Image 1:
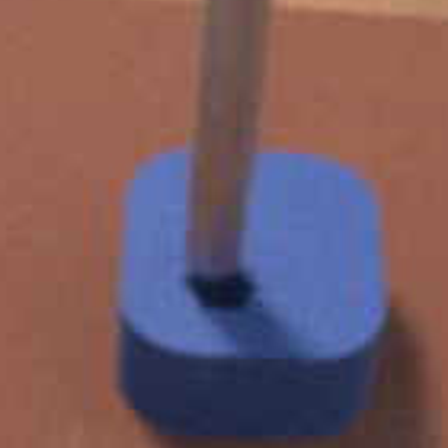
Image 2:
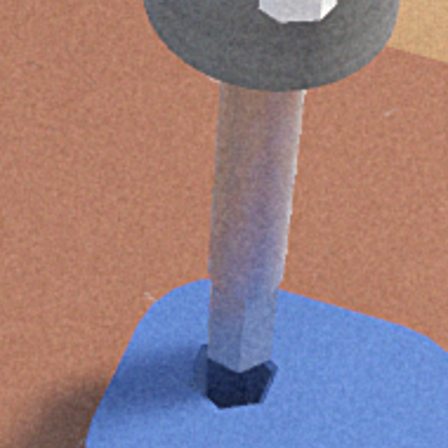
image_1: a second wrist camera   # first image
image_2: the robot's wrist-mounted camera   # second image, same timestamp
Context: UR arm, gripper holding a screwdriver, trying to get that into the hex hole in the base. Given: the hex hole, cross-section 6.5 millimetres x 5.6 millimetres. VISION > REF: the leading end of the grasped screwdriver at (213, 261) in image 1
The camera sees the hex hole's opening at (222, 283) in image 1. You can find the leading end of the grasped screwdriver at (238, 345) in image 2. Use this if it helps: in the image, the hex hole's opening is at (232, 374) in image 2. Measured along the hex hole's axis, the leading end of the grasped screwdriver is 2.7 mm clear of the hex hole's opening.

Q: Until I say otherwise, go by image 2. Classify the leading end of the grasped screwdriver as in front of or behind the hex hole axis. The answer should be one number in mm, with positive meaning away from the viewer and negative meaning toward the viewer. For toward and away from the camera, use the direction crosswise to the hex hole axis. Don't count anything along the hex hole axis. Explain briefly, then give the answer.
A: Image 2: lower end at (238, 345), hex hole at (232, 374)
Image 1: lower end at (213, 261), hex hole at (222, 283)
Let g be the gap along the axis, d the offset away from image 2's camera, and s the offset to the right in image 2
s ≈ 0.5 mm
In image 2 it looks 2.2 mm out along the axis: 0.57 g + 0.82 d = 2.2
In image 1 it looks 1.9 mm out along the axis: 0.69 g - 0.28 d + 0.67 s = 1.9
Solving: g = 2.6 mm, d = 0.9 mm
Answer: 0.9
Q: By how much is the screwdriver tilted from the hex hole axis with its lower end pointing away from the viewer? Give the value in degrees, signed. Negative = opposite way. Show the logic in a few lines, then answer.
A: Lower end at (238, 345)
30 mm back along its center line: (262, 87)
If it were straight, that would be at (243, 81)
The difference has a component of 4.7 px toward the viewer
At about 11.17 px/mm, that's 4.7 / 11.17 = 0.4 mm
Its rear end leans asin(0.4 / 30) = 1° that way, so its lower end points away from the viewer
Answer: 1
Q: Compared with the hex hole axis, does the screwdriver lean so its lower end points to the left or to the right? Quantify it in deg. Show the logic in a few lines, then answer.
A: Lower end at (238, 345)
30 mm back along its center line: (262, 87)
If it were straight, that would be at (243, 81)
The difference has a component of 19.6 px to the right
At about 15.05 px/mm, that's 19.6 / 15.05 = 1.3 mm
Its rear end leans asin(1.3 / 30) = 2° that way, so its lower end points to the left
Answer: left, 2 degrees
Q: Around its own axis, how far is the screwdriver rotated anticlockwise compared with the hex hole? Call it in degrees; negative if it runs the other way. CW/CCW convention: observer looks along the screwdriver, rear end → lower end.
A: 20
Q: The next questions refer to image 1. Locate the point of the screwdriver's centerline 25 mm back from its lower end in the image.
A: (234, 35)
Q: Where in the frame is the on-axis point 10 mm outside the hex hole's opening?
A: (230, 204)
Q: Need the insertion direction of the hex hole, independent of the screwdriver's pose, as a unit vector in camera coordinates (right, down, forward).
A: [-0.12, 0.74, 0.66]
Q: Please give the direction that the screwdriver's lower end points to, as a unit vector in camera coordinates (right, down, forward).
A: [-0.11, 0.77, 0.62]
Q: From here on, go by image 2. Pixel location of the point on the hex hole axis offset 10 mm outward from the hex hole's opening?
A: (233, 297)
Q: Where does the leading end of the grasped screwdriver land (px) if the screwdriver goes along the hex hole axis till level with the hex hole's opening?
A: (238, 365)
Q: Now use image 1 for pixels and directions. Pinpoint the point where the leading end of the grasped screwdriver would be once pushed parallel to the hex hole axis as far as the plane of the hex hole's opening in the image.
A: (211, 281)
